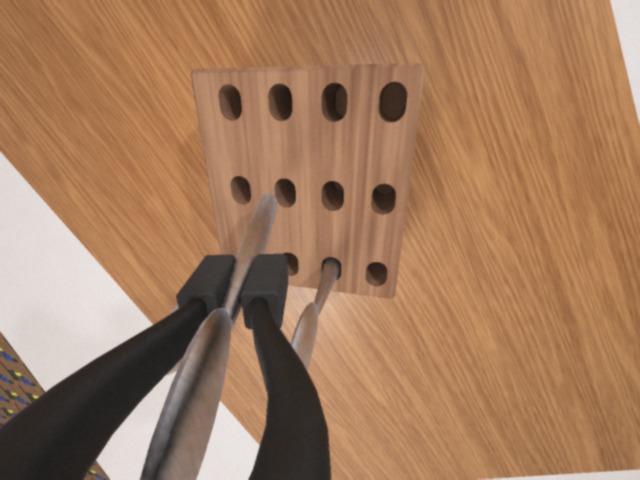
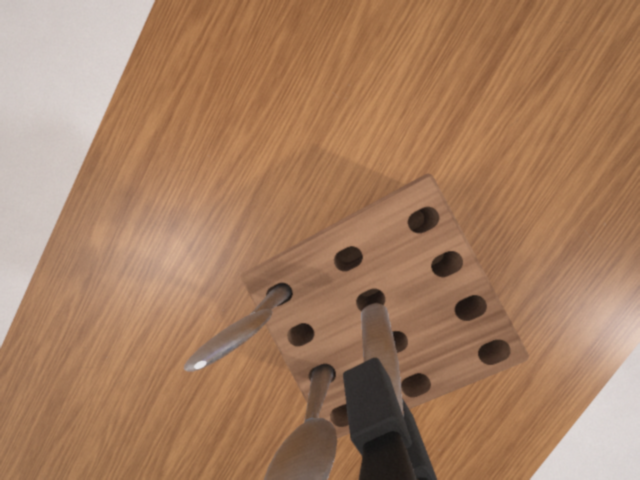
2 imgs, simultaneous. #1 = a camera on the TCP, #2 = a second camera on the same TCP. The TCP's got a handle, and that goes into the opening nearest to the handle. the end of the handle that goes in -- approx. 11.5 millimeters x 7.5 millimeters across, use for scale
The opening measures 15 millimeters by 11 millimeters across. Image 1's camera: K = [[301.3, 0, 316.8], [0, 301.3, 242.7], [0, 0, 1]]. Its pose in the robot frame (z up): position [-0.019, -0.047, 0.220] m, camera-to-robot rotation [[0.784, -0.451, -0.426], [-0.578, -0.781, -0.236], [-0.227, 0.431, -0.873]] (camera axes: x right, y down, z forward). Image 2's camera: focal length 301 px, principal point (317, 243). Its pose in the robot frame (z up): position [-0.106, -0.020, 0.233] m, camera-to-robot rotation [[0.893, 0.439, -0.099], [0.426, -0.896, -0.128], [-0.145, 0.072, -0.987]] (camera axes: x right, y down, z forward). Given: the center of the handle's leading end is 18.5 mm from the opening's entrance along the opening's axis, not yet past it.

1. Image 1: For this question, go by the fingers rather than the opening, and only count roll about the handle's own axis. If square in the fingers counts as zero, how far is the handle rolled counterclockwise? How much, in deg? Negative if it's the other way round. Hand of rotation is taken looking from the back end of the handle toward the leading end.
-8

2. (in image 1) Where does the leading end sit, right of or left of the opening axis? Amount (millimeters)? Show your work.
Leading end at (269, 202), opening at (285, 193)
Gap along the axis ≈ 18.5 mm
Pushed straight in, it lands at (283, 190)
Its miss has a component of 2.0 px left
Scale that way ≈ 1.93 px/mm
Offset = 2.0 / 1.93 = 1.0 mm
=> left, 1.0 mm

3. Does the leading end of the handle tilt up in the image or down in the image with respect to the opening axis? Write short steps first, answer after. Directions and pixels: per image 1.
Leading end at (269, 202)
50 mm back along its center line: (245, 268)
If it were straight, that would be at (207, 254)
The difference has a component of 11.9 px down in the image
At about 2.96 px/mm, that's 11.9 / 2.96 = 4.0 mm
Its back end leans asin(4.0 / 50) = 5° that way, so its leading end points up in the image
=> up

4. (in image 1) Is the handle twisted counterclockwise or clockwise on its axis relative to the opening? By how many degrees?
clockwise, 8°

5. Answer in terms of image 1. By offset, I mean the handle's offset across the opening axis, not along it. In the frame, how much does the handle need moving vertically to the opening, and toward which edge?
1.4 mm, toward the bottom edge

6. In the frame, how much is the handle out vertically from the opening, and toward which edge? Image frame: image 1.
1.4 mm, toward the top edge
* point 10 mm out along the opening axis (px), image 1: (278, 199)
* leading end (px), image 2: (373, 308)
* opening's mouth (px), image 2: (370, 301)
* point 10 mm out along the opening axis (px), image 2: (371, 306)
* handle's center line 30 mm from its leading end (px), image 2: (379, 352)
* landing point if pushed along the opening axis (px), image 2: (372, 297)
